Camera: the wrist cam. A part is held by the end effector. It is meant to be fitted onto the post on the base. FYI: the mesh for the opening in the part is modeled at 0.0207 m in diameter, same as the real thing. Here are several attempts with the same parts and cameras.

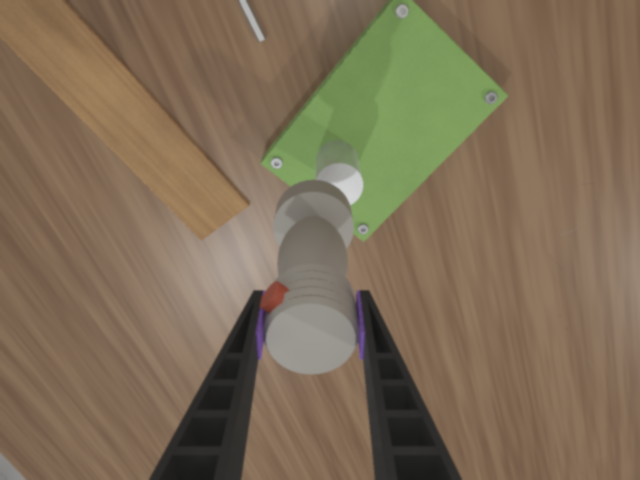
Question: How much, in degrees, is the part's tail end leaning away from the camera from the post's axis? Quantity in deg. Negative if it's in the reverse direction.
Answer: 0
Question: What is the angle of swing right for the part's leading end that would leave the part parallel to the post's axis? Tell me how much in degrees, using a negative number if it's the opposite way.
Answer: 0
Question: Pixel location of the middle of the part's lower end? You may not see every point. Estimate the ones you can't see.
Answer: (313, 215)

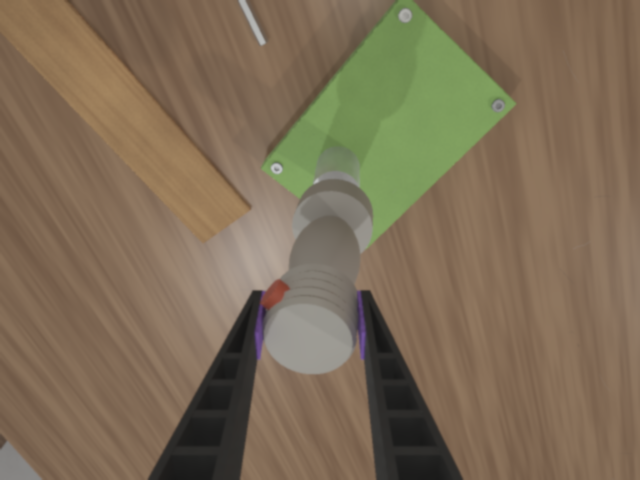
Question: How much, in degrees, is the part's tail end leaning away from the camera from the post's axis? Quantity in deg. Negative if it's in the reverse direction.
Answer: 0
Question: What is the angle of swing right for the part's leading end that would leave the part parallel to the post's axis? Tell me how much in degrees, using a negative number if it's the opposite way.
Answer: -3
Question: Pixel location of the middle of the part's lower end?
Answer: (335, 214)

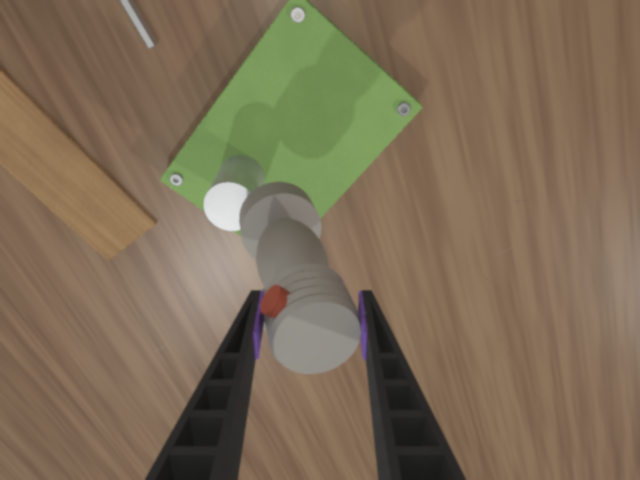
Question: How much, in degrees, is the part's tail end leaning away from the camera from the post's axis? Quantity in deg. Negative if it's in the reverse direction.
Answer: -4
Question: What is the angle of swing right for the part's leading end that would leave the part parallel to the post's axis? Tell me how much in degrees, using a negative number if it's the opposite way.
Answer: 12
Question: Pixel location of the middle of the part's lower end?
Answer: (277, 217)

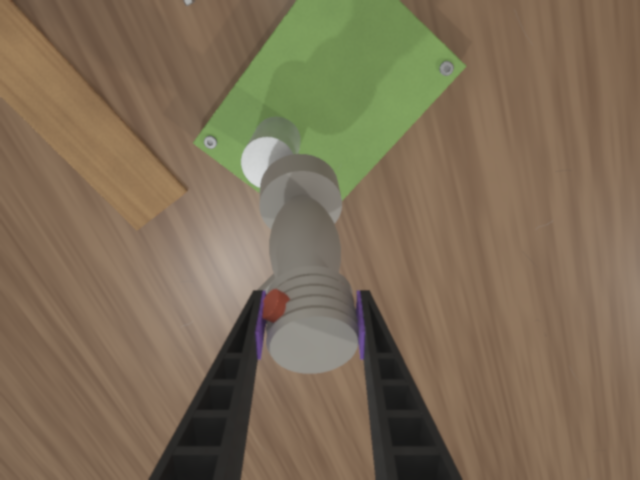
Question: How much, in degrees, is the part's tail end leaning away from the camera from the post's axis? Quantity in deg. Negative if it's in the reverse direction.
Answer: 10
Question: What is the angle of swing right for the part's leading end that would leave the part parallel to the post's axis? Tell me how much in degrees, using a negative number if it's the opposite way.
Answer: 9
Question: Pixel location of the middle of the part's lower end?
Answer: (299, 188)

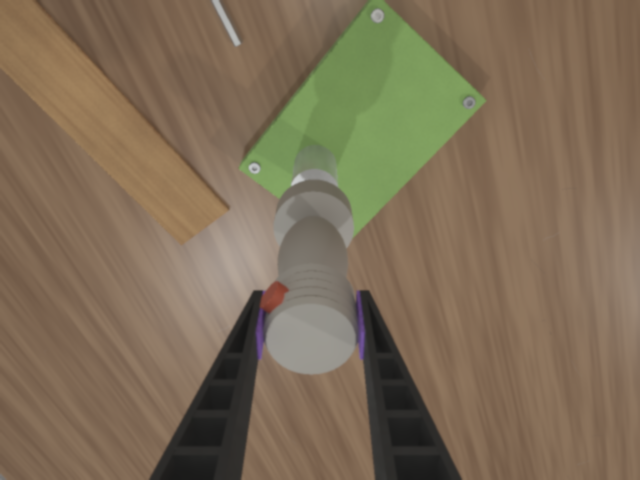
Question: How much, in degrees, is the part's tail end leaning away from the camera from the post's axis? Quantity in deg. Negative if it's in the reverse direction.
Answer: 0
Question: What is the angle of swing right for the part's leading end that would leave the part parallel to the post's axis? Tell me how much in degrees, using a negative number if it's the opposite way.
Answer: 0
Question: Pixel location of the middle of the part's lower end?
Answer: (314, 214)

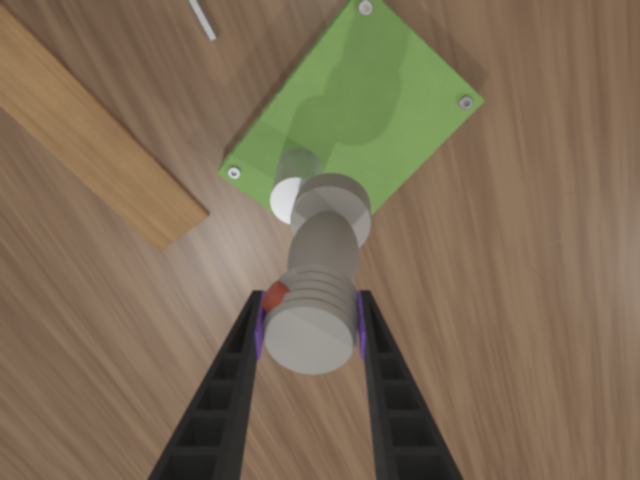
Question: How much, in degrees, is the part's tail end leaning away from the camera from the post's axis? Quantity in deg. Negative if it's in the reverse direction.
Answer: 1
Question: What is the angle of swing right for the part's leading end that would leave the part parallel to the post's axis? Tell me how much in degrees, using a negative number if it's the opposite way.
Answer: -6
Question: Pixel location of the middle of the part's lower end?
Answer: (332, 208)

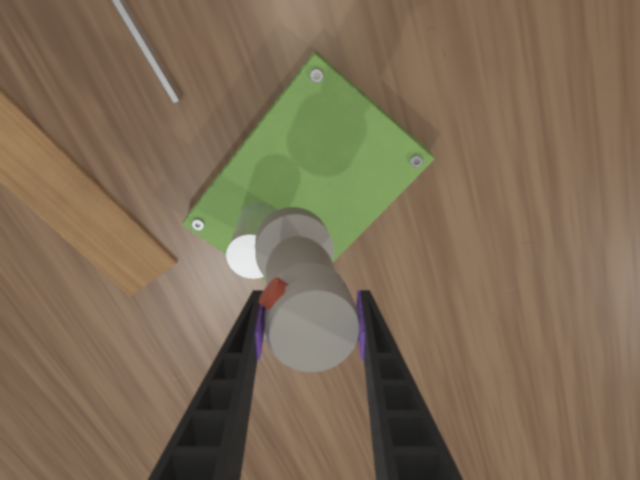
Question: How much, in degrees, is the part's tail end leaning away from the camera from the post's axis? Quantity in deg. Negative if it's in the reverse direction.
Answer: -12
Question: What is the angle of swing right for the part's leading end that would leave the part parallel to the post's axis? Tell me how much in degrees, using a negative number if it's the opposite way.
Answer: 5
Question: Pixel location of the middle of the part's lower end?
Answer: (292, 243)

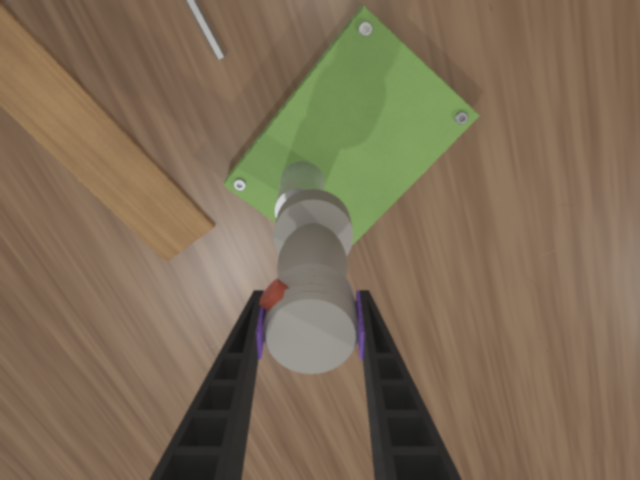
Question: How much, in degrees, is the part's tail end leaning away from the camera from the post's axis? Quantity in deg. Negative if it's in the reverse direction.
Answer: -4
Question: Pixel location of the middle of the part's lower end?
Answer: (313, 224)
